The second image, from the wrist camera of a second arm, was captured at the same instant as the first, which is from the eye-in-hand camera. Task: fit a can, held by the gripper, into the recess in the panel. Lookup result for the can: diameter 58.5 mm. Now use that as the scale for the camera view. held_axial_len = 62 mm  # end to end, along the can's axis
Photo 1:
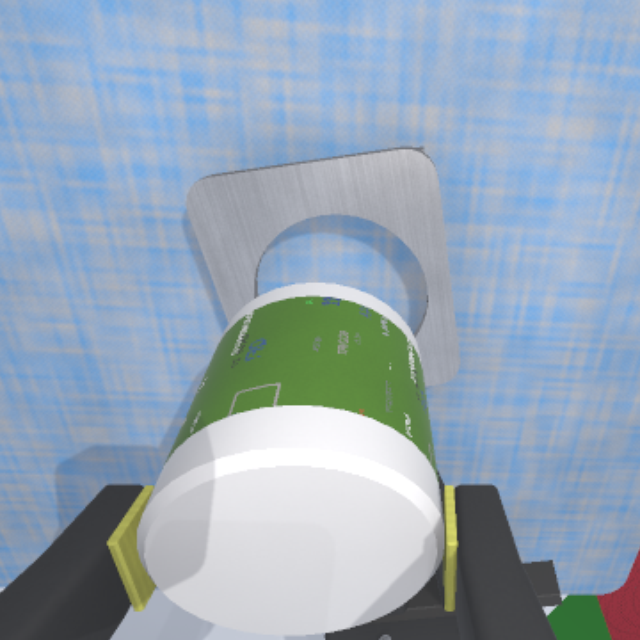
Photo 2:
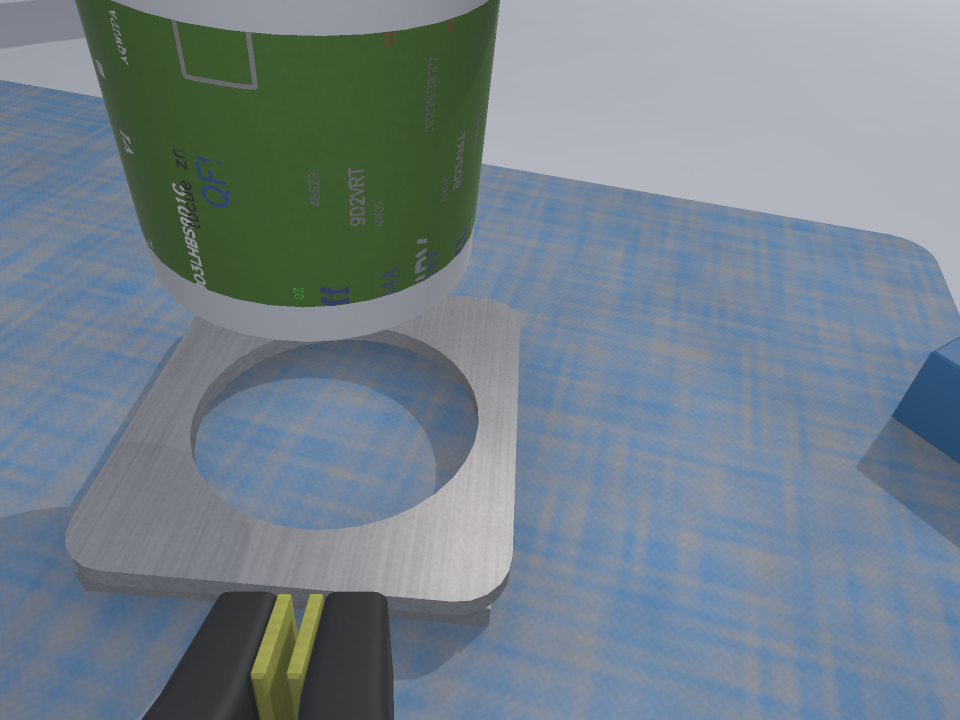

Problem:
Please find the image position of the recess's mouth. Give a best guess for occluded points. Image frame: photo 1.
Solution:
(342, 298)
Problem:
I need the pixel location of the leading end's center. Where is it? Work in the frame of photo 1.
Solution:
(322, 366)
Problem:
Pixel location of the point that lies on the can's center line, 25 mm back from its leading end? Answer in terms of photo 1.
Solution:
(314, 425)
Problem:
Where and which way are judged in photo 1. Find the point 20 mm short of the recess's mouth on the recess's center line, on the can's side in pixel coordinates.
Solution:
(335, 324)
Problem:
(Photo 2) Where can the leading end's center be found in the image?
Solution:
(317, 242)
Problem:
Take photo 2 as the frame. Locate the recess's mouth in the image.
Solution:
(338, 412)
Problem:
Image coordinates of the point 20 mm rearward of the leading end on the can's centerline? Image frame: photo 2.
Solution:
(310, 146)
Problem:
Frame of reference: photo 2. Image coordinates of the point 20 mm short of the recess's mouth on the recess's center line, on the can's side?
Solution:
(331, 346)
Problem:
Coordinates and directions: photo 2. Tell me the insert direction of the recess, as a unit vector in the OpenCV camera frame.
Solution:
[-0.06, 0.76, 0.65]
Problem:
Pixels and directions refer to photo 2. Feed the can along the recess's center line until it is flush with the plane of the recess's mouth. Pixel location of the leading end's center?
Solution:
(336, 412)
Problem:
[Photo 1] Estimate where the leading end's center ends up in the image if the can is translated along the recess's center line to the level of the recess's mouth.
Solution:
(340, 298)
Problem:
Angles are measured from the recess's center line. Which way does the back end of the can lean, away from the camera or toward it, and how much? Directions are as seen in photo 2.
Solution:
Toward the camera, 5.0 degrees.
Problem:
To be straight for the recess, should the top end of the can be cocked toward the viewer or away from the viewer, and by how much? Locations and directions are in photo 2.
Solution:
Away from the viewer, 5.0°
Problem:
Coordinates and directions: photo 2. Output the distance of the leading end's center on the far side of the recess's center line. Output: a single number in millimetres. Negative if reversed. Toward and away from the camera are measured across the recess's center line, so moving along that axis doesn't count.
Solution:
0.2
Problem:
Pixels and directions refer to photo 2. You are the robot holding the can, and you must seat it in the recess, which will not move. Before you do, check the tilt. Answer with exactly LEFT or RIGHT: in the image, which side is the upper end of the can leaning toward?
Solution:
RIGHT
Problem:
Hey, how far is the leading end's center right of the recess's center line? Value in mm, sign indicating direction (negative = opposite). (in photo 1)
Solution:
-0.5
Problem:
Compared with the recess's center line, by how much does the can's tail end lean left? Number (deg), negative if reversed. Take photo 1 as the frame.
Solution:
-4.5
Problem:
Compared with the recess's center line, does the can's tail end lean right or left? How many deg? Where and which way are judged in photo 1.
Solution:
4.5° right
